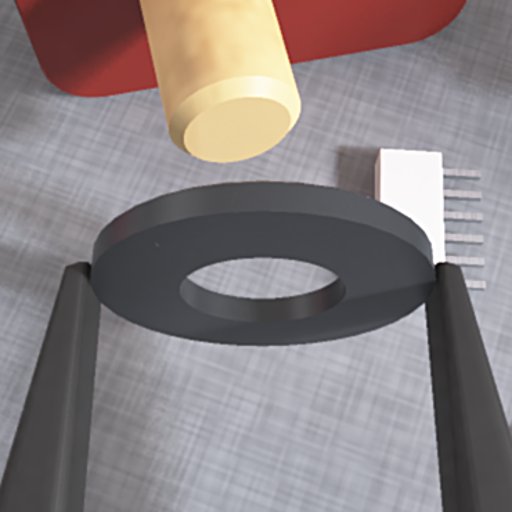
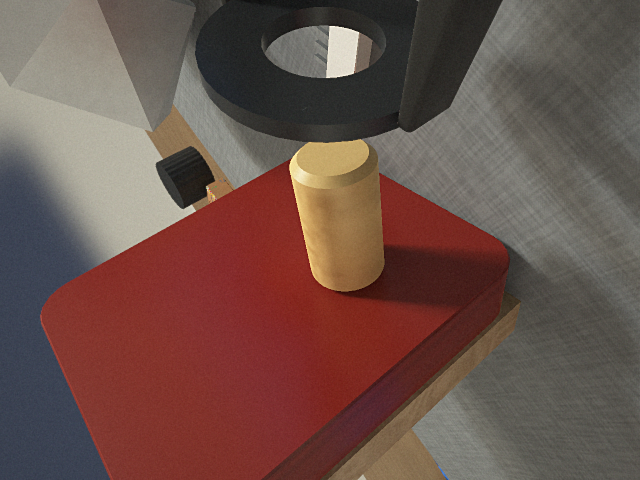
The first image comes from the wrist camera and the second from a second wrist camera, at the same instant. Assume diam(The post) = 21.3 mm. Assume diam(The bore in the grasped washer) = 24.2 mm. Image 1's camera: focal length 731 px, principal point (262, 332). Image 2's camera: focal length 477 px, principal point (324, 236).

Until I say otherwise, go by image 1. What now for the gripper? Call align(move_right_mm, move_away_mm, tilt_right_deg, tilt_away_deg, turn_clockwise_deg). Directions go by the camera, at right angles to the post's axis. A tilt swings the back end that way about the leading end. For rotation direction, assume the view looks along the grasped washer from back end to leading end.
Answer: align(1.3, 0.1, 13, 3, 0)
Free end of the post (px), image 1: (237, 131)
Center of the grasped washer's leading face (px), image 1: (262, 267)
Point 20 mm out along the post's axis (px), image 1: (266, 245)
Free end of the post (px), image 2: (332, 154)
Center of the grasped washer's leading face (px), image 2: (323, 58)
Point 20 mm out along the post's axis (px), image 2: (321, 73)
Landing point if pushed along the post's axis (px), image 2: (336, 156)
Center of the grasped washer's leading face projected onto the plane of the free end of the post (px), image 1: (229, 133)
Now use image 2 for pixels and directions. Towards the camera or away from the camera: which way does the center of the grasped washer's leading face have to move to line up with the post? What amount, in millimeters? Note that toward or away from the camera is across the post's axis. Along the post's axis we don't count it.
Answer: 1.0 mm away
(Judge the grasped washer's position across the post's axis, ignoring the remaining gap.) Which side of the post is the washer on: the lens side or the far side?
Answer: the lens side
